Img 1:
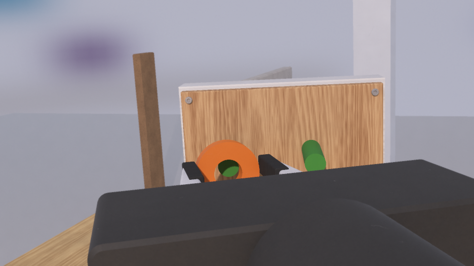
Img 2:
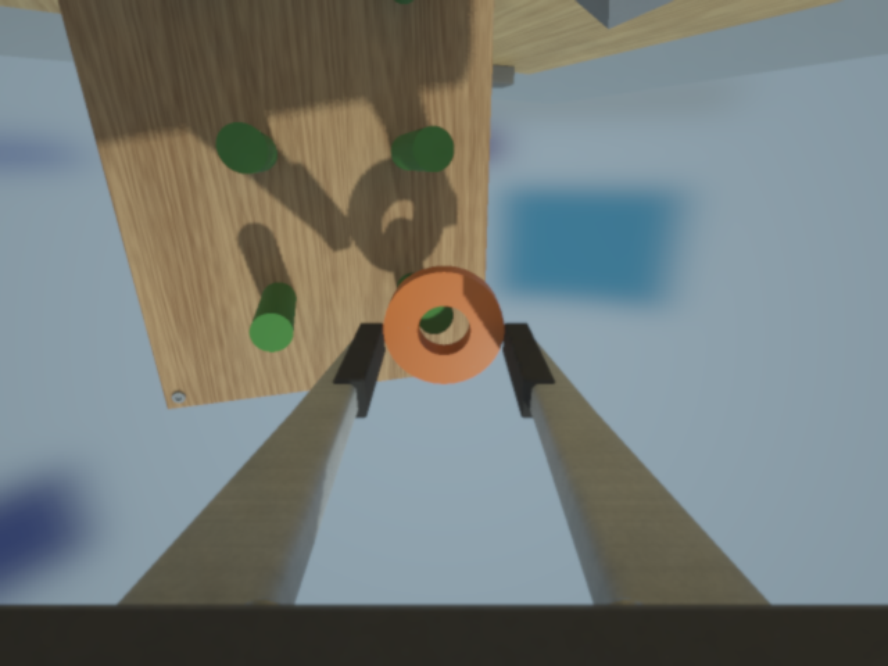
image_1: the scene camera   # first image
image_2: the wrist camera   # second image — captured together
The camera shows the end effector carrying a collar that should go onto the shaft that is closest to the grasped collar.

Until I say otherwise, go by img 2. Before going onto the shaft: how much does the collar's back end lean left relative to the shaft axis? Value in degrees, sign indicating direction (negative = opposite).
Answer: 16

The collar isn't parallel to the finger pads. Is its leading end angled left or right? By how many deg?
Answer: 0°

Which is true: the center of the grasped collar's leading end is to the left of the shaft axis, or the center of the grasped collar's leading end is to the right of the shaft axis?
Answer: right

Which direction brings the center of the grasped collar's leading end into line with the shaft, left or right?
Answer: left
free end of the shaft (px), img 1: [228, 166]
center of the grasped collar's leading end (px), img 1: [225, 170]
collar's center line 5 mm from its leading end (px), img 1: [227, 172]
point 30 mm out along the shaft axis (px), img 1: [223, 180]
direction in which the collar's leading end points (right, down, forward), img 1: [-0.20, -0.15, 0.97]
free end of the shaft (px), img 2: [435, 317]
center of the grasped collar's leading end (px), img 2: [444, 321]
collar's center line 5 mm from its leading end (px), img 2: [444, 326]
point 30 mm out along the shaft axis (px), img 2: [463, 350]
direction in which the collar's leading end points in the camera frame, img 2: [0.00, -0.39, 0.92]
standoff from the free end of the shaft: 6.2 mm
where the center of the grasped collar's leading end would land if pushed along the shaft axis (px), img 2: [438, 315]
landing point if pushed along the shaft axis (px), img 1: [226, 167]
